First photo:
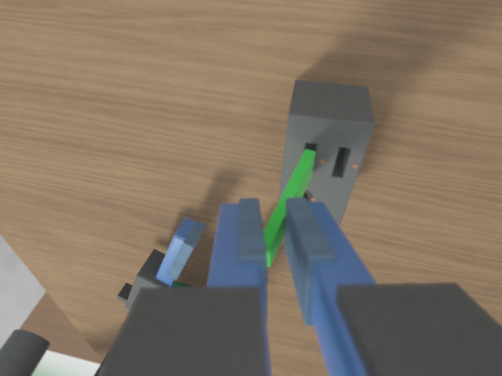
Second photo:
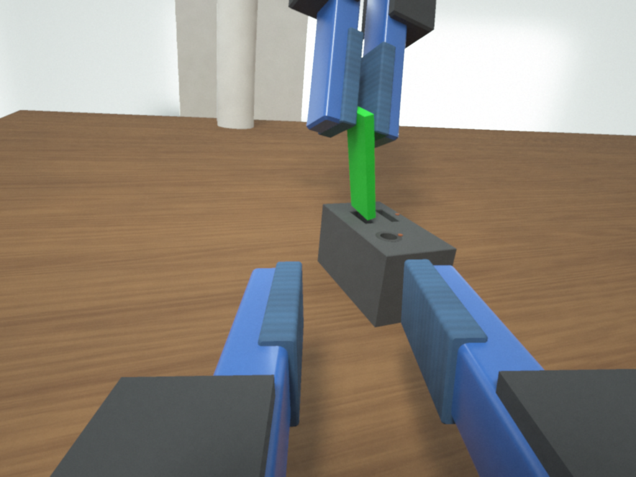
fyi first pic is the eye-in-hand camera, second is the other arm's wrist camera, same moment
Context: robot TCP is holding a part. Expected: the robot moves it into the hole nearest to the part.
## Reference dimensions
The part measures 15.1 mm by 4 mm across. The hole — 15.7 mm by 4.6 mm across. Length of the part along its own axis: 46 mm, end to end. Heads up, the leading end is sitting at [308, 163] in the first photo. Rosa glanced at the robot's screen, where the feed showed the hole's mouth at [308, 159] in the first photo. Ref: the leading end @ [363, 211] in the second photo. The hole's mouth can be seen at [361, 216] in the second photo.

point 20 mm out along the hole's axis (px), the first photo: [305, 191]
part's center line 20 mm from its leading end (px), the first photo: [291, 198]
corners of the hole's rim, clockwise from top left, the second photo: [349, 211], [358, 210], [375, 222], [365, 223]
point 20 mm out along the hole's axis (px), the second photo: [367, 173]
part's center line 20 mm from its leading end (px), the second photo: [361, 171]
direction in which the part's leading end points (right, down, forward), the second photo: [0.10, 0.81, 0.58]
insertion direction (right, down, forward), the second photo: [-0.08, 0.92, 0.39]
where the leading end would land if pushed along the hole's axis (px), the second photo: [362, 216]
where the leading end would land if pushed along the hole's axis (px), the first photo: [309, 159]

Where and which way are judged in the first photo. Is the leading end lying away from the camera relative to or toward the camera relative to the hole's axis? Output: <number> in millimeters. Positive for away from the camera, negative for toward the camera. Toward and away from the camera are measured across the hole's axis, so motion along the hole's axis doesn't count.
0

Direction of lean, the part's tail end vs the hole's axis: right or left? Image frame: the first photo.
left

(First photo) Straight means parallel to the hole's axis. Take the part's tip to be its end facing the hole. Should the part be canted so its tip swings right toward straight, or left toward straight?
Left

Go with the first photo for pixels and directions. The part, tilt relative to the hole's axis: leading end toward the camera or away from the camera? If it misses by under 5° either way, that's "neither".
toward

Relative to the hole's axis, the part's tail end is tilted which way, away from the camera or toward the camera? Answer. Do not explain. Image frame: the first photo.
away

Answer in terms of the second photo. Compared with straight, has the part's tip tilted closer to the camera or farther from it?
Farther from the camera.

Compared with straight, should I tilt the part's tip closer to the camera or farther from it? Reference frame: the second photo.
Closer to the camera.
